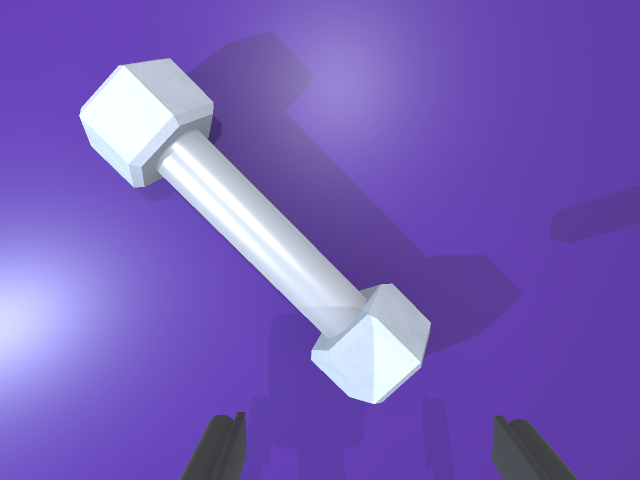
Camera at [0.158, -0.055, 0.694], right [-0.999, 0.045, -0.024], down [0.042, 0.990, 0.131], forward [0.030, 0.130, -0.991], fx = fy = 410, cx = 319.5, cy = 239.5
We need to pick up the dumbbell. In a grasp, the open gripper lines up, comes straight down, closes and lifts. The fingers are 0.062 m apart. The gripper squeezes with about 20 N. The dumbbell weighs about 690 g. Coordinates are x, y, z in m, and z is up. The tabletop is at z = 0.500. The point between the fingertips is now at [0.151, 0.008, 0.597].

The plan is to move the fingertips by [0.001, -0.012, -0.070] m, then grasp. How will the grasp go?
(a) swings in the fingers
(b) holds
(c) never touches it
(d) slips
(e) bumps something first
d

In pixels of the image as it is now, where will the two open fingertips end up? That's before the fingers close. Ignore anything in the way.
[276, 307] and [425, 308]

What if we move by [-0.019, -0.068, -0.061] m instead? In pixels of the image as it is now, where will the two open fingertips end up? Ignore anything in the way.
[317, 169] and [481, 169]

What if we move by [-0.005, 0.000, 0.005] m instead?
[264, 445] and [523, 449]
